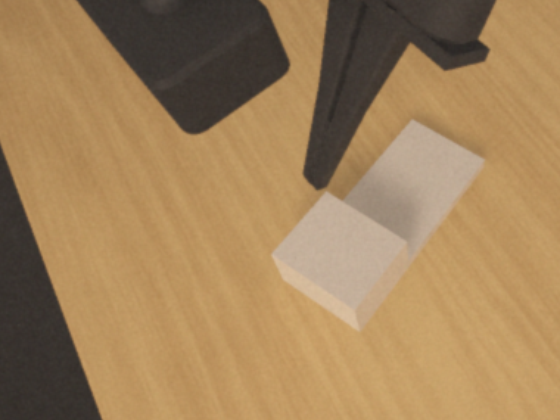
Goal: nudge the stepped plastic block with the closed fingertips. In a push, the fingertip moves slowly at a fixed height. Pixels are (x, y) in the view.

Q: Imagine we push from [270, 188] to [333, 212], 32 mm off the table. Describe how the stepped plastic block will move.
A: It slides along with almost no turn.
